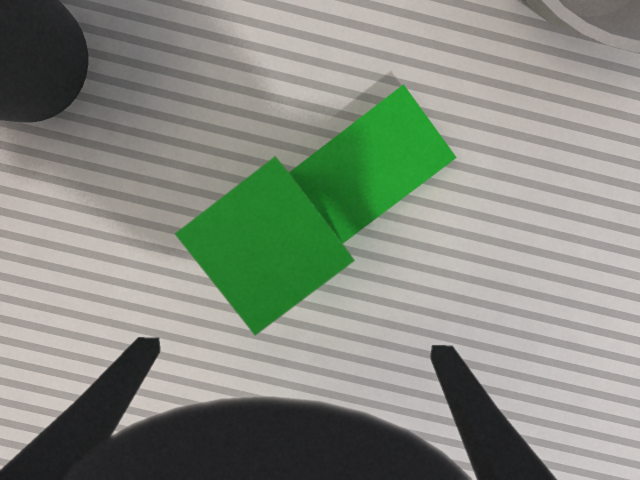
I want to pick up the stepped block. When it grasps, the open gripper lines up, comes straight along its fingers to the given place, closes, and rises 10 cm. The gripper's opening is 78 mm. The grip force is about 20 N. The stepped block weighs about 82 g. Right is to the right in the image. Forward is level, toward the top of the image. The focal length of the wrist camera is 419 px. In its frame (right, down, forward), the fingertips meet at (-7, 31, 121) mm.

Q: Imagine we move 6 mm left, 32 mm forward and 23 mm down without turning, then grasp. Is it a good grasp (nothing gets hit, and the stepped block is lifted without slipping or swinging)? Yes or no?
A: Yes

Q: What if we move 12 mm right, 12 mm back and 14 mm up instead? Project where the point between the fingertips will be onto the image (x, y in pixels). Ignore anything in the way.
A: (339, 412)

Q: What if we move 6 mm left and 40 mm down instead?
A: (284, 312)

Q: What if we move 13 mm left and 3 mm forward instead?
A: (250, 337)

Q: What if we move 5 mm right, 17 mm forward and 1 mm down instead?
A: (313, 287)

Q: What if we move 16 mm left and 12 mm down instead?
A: (246, 334)

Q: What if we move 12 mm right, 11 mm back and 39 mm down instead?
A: (331, 340)
